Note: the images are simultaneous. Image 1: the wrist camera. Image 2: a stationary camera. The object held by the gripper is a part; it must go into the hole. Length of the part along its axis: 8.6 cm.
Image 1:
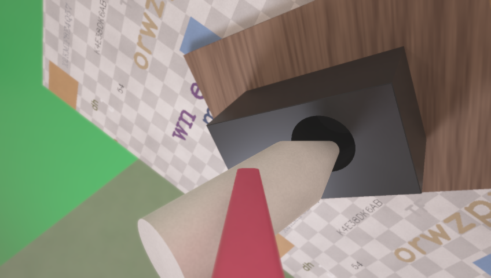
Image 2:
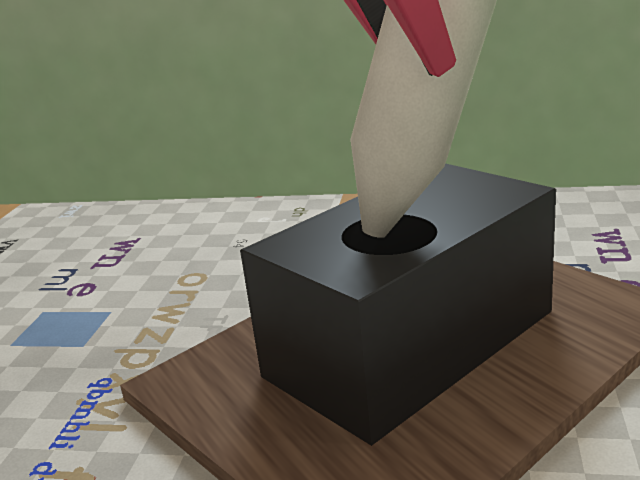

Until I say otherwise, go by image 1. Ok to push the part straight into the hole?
Not yet. Tilt the part's tail end 20° right and 6° towards the camera, pivoting on its tip. Shift the part 4.8 mm left and 1.7 mm away from the camera. Then slide it straight in.

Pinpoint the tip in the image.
(332, 148)

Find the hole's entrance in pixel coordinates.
(322, 144)

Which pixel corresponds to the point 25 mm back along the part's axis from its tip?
(295, 173)

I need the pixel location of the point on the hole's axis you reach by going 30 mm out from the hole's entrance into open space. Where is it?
(300, 184)

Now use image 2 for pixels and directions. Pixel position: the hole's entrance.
(389, 233)

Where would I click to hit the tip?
(373, 233)

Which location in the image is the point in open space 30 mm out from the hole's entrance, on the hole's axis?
(382, 139)

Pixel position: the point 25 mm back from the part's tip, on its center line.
(396, 154)

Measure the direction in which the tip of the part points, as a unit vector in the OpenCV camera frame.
[-0.25, 0.92, 0.30]

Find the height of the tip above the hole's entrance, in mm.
1.5

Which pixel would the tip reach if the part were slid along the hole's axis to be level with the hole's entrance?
(374, 237)

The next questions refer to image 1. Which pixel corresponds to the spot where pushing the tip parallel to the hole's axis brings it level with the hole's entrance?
(333, 146)
